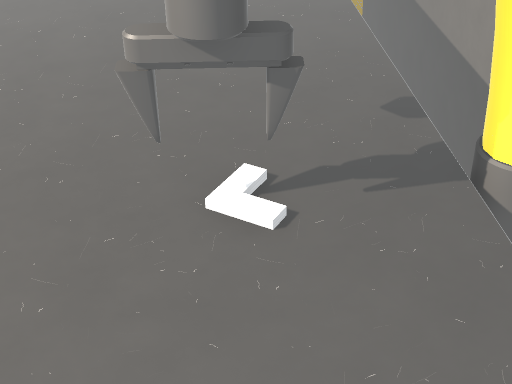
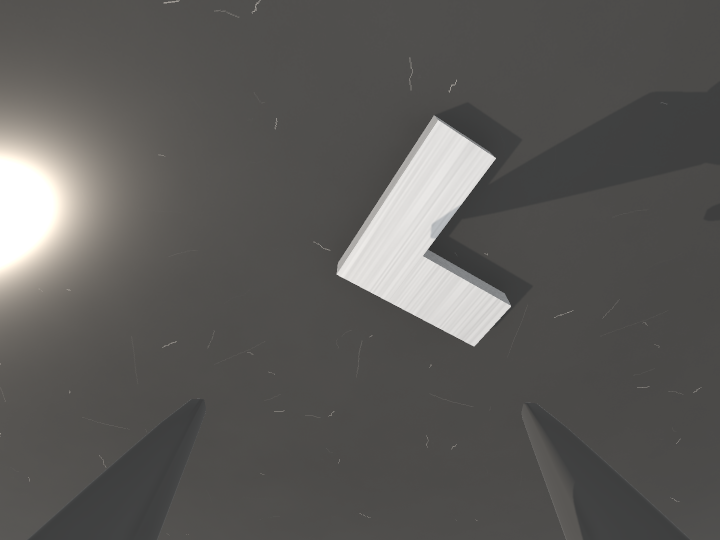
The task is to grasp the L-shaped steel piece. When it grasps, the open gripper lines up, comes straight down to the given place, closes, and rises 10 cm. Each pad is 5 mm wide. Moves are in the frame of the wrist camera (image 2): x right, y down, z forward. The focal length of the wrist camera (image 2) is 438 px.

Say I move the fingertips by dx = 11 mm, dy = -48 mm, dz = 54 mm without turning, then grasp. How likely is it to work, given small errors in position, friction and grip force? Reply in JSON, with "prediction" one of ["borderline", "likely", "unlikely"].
{"prediction": "borderline"}

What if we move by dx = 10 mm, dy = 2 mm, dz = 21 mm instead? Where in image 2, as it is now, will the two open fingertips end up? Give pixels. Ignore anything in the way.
(257, 392) and (530, 395)

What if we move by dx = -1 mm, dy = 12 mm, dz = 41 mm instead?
(240, 403) and (479, 406)

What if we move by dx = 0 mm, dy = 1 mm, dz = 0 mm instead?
(205, 408) and (522, 412)

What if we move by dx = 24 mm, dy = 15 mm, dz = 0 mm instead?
(287, 456) and (605, 460)

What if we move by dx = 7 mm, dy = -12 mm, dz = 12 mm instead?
(241, 354) and (531, 357)

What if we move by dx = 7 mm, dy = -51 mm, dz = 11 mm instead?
(239, 232) and (530, 235)

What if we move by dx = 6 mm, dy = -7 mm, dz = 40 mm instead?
(258, 353) and (500, 356)
